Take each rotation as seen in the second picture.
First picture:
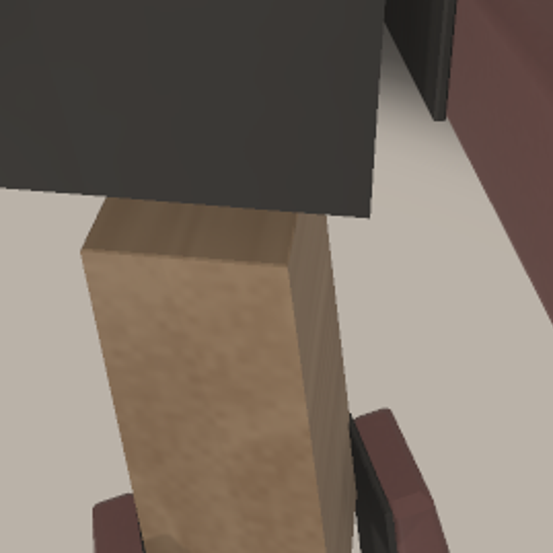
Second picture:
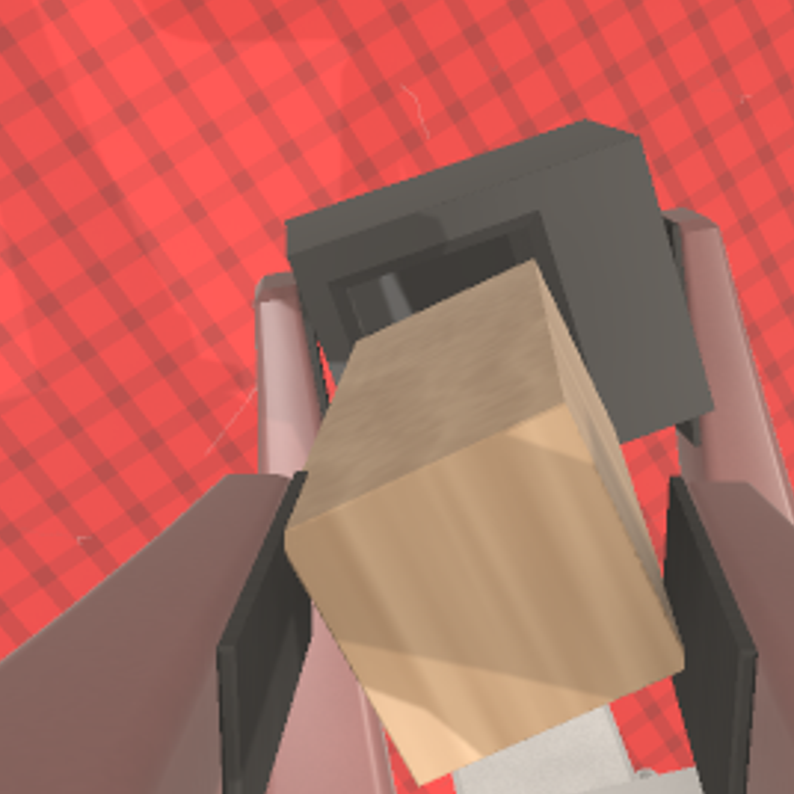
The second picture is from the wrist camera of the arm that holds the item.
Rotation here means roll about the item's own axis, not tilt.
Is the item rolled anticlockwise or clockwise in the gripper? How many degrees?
26.7° anticlockwise
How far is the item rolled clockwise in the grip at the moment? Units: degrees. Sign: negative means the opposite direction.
-26.7
